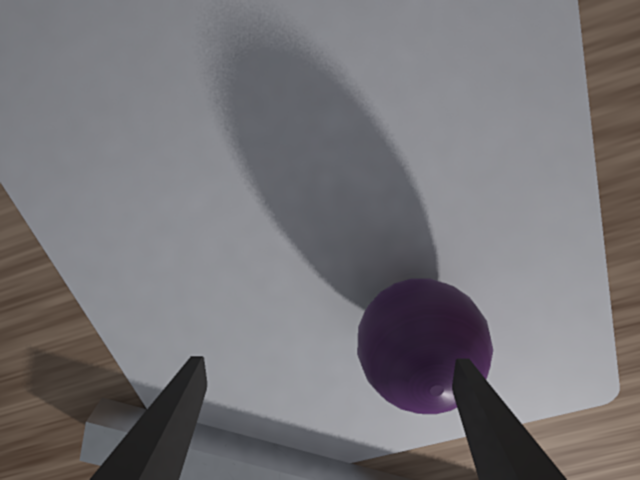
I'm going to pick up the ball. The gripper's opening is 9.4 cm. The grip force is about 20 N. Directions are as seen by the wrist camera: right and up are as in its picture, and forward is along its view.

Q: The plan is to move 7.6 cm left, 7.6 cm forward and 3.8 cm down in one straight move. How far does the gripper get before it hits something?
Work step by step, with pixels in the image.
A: Path of the gripper's tip: [329, 371] to [188, 398]
Height above the table: 8.1 cm to 2.8 cm
Nothing is in the way.
Answer: All the way

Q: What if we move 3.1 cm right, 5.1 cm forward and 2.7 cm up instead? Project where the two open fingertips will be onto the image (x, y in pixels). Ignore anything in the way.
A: [295, 286] and [486, 287]

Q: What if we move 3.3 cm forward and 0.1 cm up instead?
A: [224, 346] and [431, 348]
